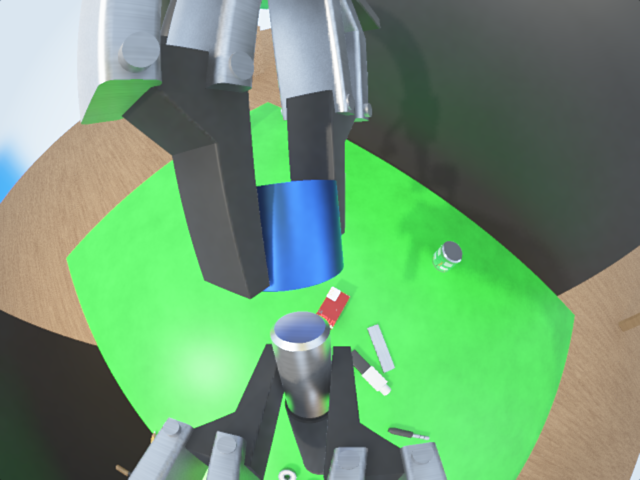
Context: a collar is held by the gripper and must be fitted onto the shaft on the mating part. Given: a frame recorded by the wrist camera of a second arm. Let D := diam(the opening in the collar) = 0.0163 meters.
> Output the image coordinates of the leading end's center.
(288, 271)

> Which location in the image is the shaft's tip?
(299, 326)

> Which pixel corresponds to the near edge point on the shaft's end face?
(302, 343)

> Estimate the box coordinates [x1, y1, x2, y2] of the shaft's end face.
[274, 311, 325, 343]

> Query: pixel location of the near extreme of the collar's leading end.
(289, 291)

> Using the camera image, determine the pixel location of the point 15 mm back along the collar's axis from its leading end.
(280, 210)

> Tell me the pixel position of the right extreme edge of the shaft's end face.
(324, 322)

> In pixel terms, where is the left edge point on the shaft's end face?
(274, 329)

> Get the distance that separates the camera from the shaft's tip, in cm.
6.5 cm

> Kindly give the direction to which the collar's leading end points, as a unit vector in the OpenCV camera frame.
[0.10, 0.98, 0.17]

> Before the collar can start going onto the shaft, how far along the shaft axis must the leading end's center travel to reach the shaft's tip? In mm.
13.7 mm

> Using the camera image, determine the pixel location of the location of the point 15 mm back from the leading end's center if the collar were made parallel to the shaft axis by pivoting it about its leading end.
(281, 211)

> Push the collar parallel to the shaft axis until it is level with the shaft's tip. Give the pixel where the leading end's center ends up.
(294, 316)

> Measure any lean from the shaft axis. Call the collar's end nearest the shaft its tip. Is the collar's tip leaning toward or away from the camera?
It's leaning toward the camera.

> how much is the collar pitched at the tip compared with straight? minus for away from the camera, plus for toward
+10°

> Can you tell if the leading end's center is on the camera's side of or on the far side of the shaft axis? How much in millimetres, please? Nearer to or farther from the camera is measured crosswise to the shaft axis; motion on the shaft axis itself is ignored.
4.4 mm to the far side
